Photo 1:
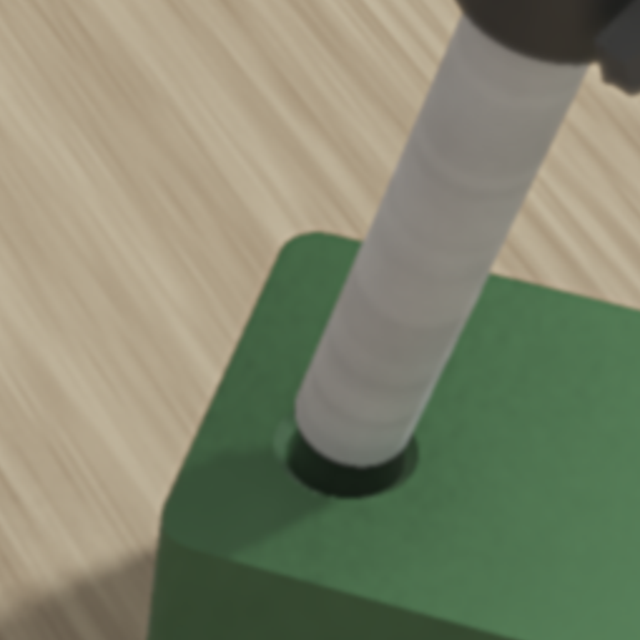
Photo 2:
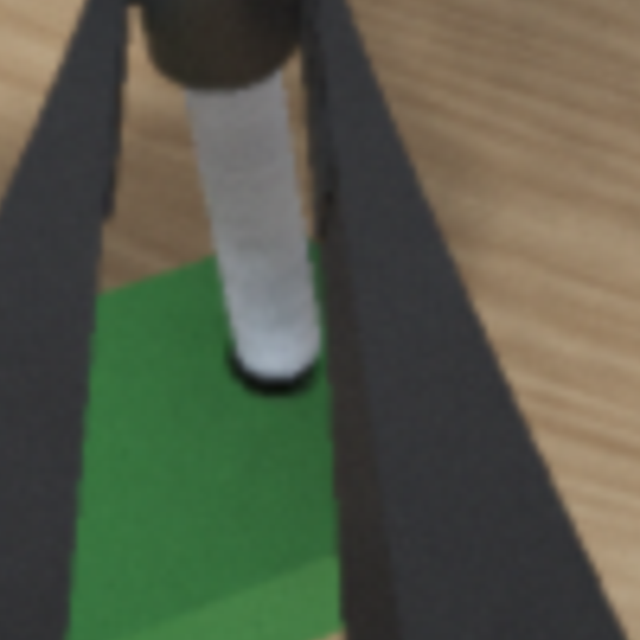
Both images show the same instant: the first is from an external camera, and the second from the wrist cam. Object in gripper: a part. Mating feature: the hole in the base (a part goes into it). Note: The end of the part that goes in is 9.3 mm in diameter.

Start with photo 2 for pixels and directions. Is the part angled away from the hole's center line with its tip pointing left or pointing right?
Right
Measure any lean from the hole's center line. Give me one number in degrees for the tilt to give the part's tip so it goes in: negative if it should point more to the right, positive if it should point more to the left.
+13.7°
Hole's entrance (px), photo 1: (346, 448)
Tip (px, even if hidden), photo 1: (350, 421)
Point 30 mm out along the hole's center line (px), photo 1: (394, 160)
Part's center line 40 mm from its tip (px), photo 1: (494, 107)
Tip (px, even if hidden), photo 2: (278, 344)
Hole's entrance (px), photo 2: (275, 357)
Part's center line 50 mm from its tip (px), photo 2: (227, 58)
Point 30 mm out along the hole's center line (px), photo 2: (316, 216)
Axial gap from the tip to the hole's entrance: 3 mm
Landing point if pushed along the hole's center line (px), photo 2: (275, 357)
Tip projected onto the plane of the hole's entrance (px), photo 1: (346, 448)
